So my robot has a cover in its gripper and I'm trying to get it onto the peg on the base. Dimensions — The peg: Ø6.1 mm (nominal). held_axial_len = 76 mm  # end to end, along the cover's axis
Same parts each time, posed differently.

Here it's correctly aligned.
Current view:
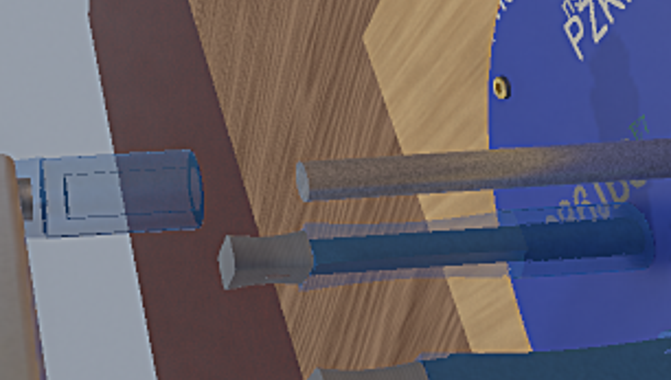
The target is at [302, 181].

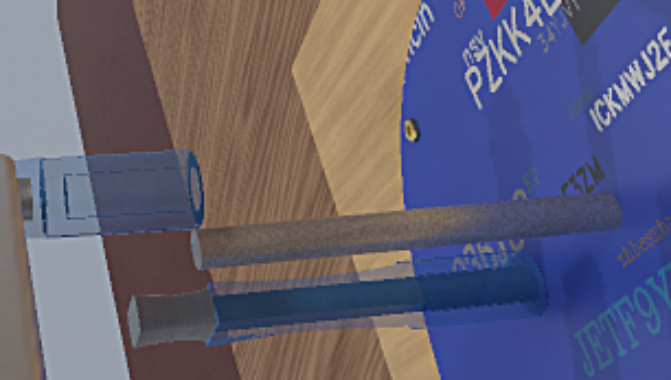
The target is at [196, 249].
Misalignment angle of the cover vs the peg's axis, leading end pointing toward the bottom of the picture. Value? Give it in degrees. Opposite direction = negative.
1
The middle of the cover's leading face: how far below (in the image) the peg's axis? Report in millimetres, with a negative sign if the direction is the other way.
-9.2
